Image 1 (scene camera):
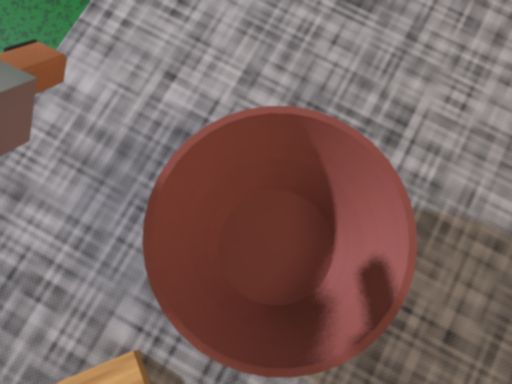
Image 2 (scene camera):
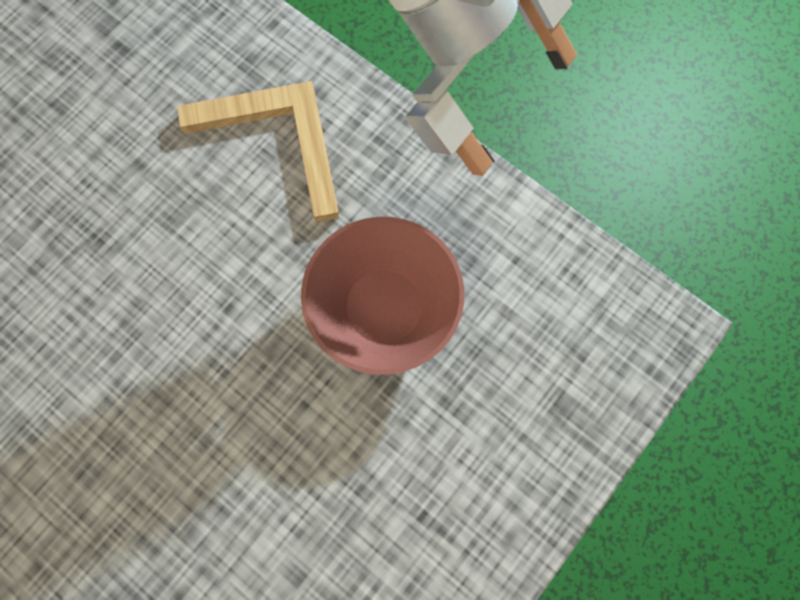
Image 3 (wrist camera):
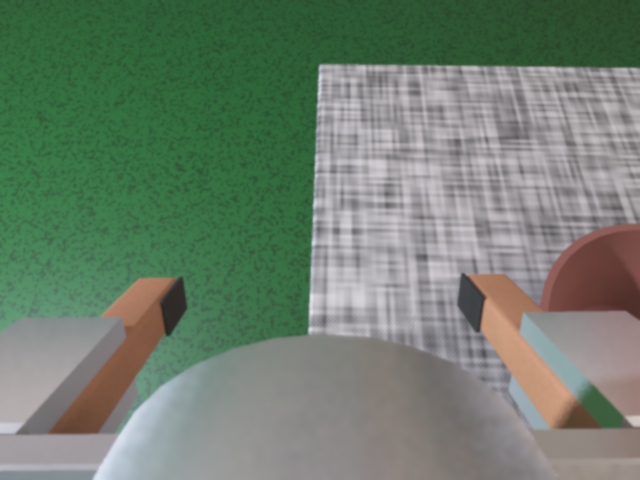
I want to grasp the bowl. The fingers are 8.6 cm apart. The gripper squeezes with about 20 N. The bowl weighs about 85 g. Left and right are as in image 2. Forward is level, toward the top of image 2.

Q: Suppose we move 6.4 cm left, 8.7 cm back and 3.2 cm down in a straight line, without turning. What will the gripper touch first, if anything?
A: Nothing
